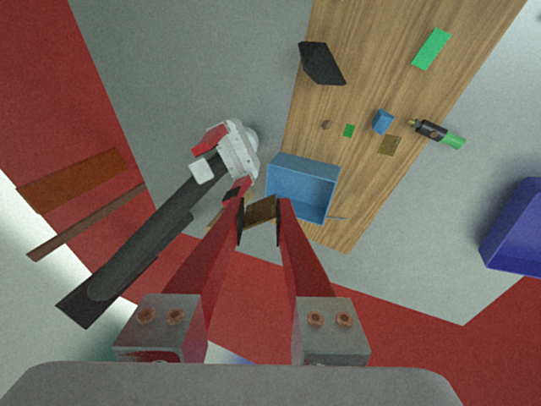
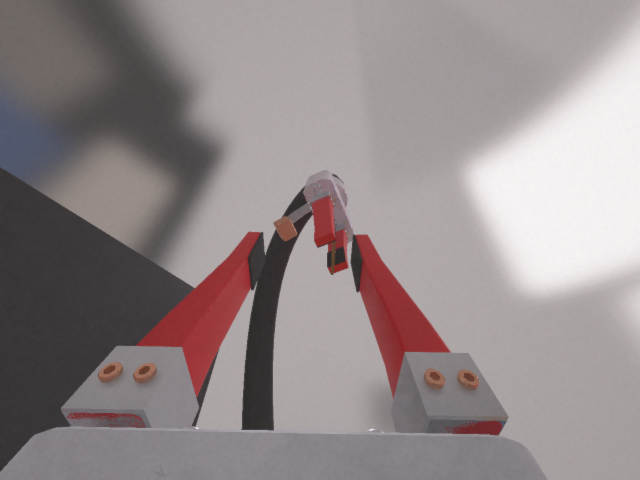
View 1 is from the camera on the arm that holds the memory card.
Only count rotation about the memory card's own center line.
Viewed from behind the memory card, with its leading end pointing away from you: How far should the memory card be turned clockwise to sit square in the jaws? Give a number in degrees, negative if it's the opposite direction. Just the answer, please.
26.5

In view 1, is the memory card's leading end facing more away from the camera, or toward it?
away

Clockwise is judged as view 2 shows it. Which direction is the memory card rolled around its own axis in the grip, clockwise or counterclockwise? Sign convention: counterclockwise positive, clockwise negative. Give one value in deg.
-26.5

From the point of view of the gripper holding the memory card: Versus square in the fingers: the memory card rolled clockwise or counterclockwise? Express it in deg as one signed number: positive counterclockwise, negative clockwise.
26.5

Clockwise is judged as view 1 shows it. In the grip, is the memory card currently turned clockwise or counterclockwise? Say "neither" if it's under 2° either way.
counterclockwise
